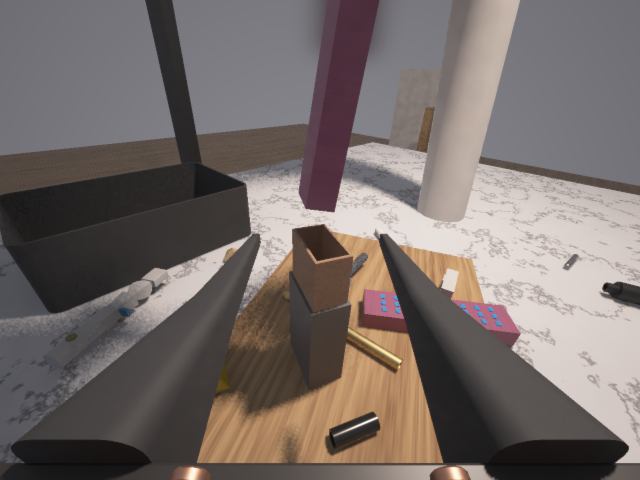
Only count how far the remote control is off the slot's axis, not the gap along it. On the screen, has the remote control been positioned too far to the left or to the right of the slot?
It has been positioned too far to the left.
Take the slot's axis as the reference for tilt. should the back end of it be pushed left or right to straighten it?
left
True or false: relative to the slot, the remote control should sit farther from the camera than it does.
False
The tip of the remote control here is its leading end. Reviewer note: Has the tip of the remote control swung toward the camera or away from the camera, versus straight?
The tip has swung 8.2° toward the camera.
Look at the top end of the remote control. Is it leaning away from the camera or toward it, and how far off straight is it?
Away from the camera, 8.2 degrees
